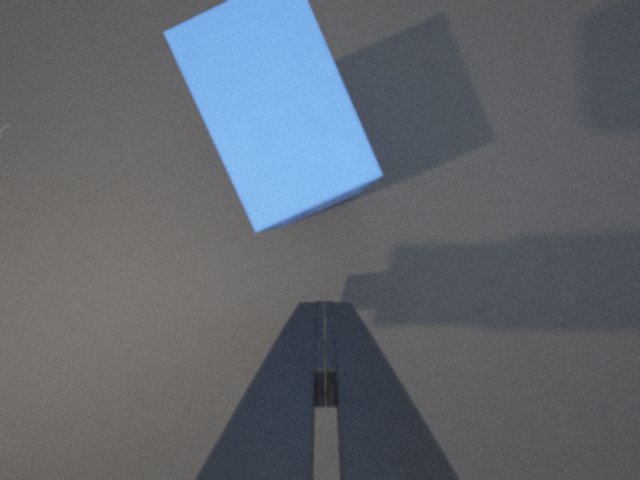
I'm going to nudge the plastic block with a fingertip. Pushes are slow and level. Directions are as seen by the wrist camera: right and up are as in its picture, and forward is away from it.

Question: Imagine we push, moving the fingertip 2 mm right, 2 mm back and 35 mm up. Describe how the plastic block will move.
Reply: It slides, and turns counterclockwise by about 5° (seen from above).

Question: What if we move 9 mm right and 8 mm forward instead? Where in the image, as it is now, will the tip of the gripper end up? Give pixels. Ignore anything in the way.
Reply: [353, 309]

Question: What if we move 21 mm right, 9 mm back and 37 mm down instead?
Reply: [409, 475]
